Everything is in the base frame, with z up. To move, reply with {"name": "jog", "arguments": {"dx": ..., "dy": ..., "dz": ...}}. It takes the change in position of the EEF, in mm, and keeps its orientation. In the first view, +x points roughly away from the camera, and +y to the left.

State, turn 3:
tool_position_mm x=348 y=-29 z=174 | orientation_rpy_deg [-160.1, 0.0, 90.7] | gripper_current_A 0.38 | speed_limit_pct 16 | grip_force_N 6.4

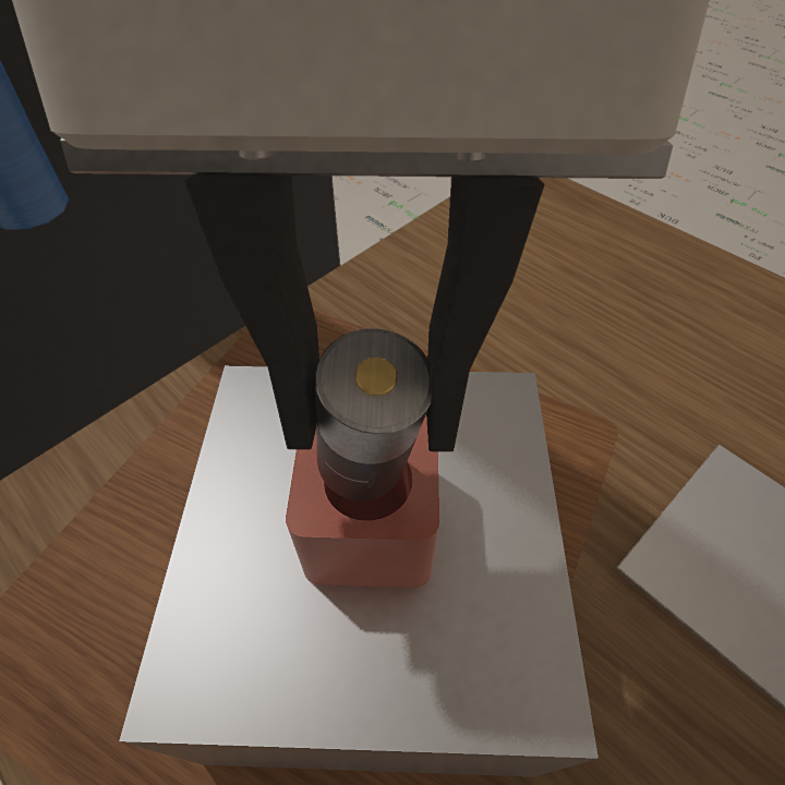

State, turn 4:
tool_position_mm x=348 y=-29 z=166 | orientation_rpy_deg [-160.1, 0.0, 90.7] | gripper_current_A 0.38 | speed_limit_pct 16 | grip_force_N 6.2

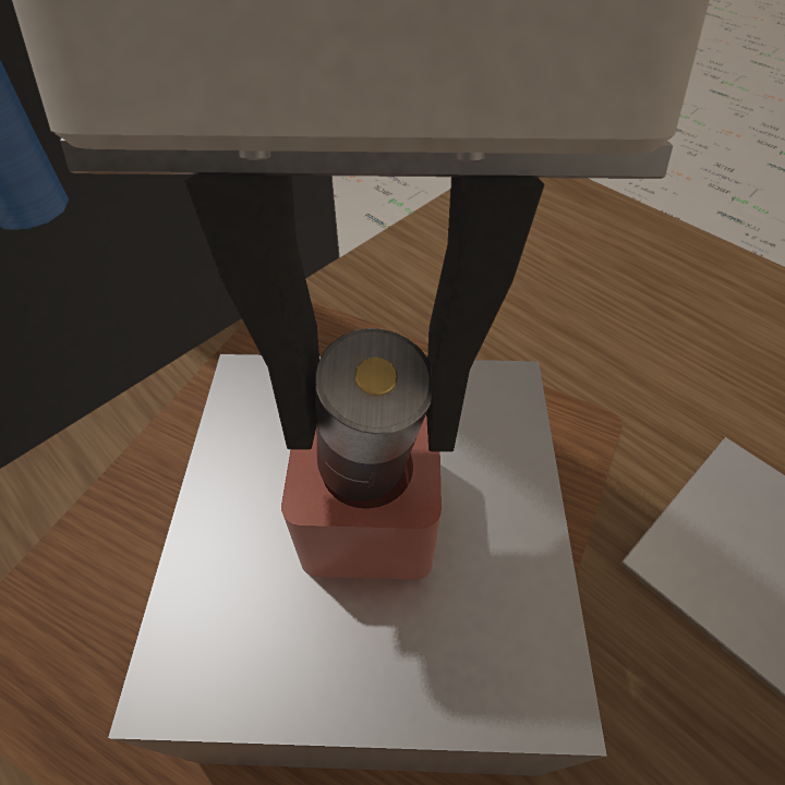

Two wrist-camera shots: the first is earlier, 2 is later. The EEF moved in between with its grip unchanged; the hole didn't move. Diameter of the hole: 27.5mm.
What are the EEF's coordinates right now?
x=348 y=-29 z=166
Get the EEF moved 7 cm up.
{"name": "jog", "arguments": {"dx": 0, "dy": 0, "dz": 70}}
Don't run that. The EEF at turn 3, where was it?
x=348 y=-29 z=174
